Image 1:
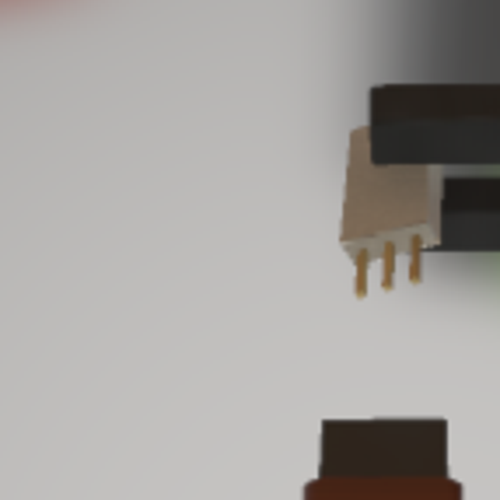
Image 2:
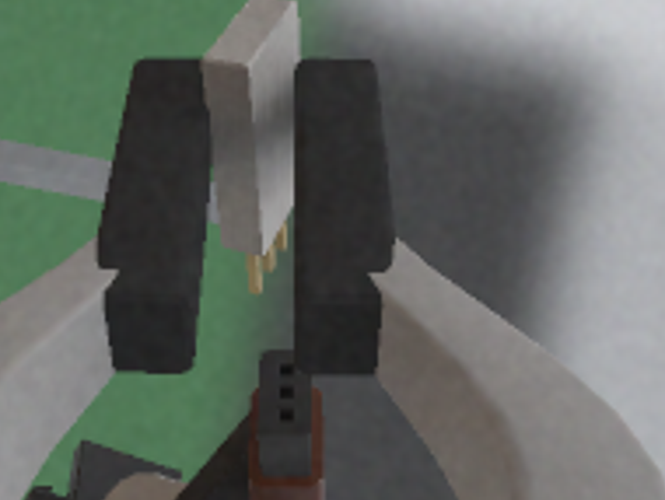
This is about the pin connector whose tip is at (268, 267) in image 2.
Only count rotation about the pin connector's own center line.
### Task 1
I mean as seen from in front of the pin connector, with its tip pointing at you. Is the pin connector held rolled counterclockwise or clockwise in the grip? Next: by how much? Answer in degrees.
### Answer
counterclockwise, 21°

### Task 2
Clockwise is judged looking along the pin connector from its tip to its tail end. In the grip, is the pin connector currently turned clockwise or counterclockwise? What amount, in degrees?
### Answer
counterclockwise, 21°
